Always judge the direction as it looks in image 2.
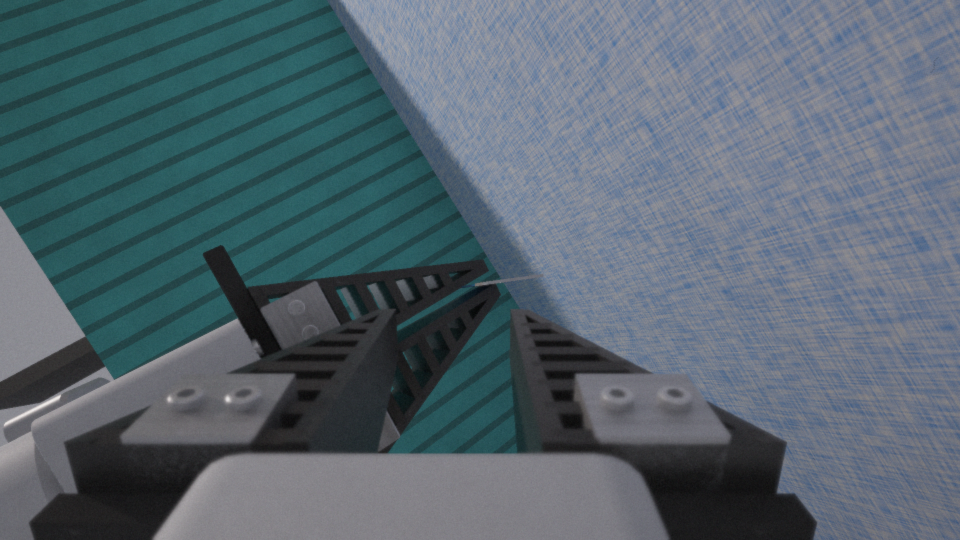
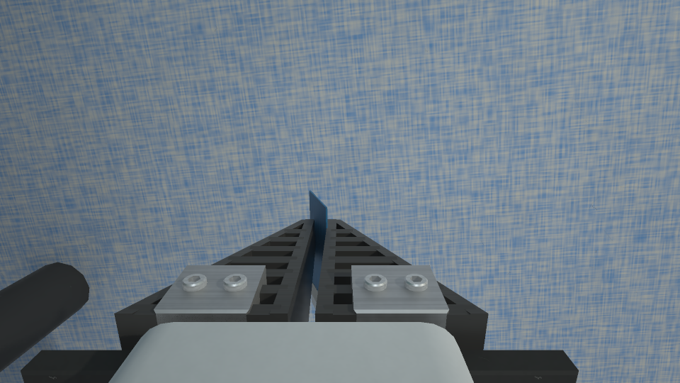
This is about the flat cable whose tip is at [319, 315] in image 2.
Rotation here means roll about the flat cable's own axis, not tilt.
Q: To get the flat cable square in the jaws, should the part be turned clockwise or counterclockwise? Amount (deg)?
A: Clockwise, 20°

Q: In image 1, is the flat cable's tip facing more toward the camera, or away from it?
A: Toward

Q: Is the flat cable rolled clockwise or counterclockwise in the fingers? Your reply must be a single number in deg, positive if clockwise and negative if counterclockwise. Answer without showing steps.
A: -20
